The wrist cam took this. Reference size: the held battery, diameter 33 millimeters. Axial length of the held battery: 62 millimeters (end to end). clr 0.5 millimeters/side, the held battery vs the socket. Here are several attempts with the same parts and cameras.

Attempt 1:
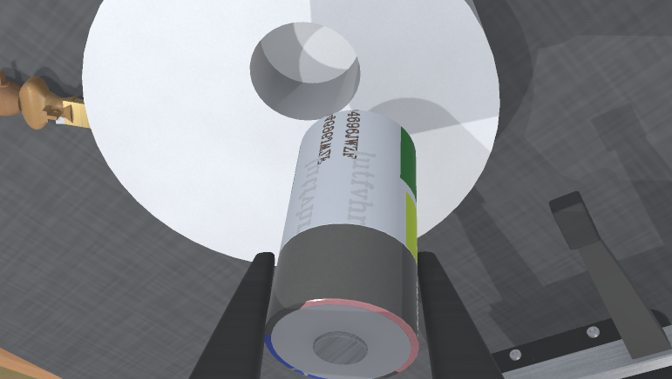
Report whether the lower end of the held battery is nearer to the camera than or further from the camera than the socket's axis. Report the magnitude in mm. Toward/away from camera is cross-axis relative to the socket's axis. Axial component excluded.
10 mm further

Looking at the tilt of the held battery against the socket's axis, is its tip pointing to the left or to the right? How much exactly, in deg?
3 degrees right

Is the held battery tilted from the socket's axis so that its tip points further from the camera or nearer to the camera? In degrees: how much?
6 degrees nearer

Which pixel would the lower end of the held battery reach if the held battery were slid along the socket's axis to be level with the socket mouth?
[358, 107]

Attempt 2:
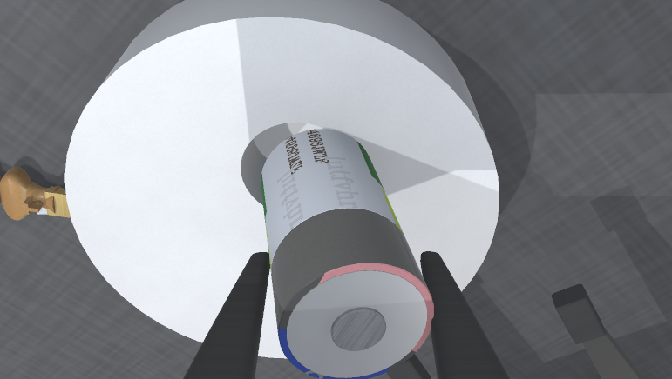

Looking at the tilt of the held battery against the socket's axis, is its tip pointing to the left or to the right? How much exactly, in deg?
9 degrees left

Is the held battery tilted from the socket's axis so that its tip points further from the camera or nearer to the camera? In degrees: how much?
6 degrees further

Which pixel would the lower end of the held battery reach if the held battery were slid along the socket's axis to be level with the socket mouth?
[317, 173]

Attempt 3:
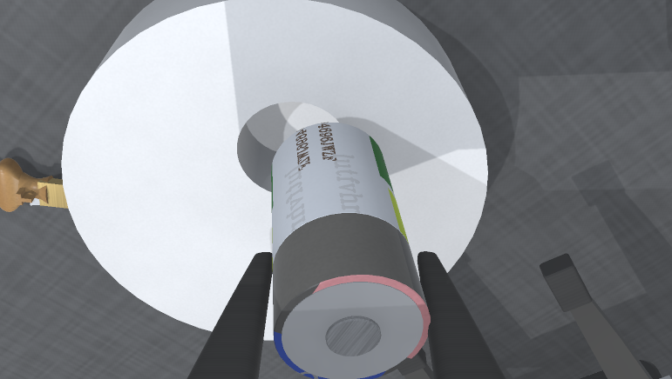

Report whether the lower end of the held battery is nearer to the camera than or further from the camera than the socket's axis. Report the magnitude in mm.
0 mm

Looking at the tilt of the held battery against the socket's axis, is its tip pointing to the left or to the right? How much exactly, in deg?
3 degrees left

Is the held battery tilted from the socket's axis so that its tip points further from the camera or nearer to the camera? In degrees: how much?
0 degrees

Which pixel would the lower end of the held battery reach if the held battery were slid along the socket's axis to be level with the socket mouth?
[327, 151]

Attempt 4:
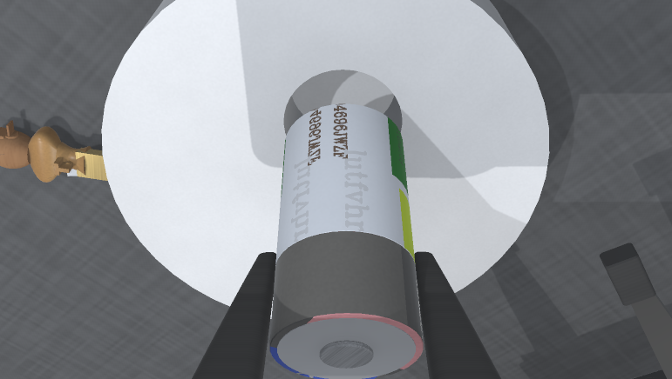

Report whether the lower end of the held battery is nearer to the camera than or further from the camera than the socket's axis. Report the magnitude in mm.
3 mm further

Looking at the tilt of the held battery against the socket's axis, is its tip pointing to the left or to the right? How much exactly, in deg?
0 degrees

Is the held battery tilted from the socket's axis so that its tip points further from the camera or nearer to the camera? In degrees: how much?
14 degrees nearer

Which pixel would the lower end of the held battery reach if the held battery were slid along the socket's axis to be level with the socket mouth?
[343, 133]

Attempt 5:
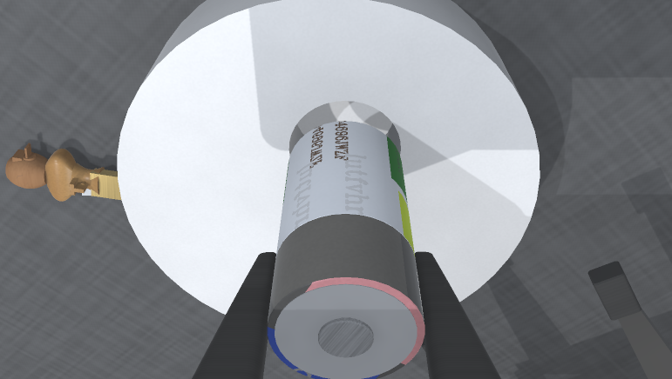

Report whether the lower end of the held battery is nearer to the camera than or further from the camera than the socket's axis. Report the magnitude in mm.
0 mm

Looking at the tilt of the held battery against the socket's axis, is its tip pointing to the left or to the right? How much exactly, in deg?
0 degrees

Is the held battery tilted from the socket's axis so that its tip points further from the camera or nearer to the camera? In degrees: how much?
0 degrees

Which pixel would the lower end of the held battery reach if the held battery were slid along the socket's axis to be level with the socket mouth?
[344, 150]

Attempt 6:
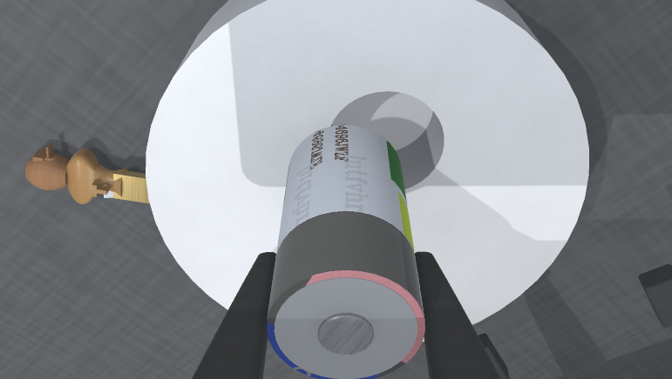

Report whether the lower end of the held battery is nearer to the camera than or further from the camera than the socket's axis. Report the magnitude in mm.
7 mm further

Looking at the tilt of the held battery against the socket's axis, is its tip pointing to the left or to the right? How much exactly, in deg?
0 degrees

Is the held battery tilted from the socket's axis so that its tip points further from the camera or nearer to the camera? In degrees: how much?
0 degrees

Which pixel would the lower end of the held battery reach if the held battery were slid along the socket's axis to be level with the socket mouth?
[345, 167]
